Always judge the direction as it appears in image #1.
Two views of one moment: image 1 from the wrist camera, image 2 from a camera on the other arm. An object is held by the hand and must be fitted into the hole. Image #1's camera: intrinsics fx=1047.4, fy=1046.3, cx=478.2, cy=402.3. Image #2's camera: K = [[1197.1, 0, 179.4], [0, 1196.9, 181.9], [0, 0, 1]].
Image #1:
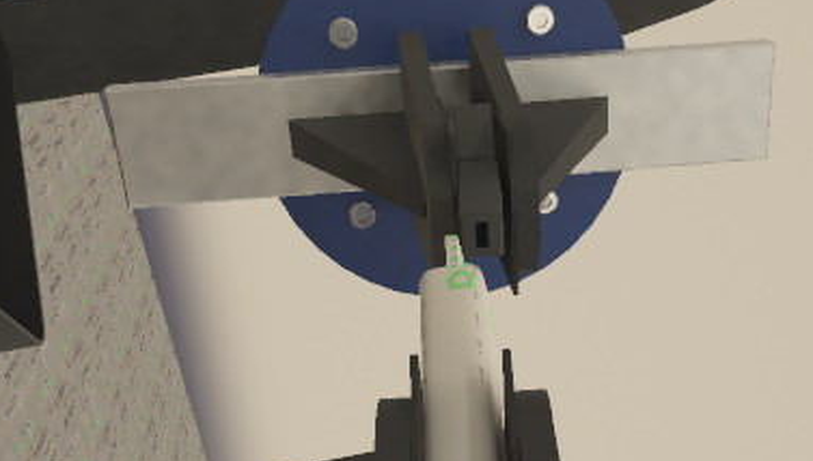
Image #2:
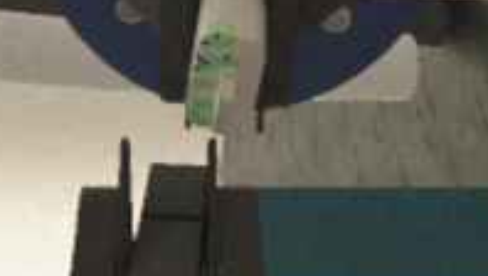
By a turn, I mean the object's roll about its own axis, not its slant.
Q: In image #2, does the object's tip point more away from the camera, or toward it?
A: Toward
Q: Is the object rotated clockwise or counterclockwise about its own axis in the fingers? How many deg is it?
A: 9° counterclockwise
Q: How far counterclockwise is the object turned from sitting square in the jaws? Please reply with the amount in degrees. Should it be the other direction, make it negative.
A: 9
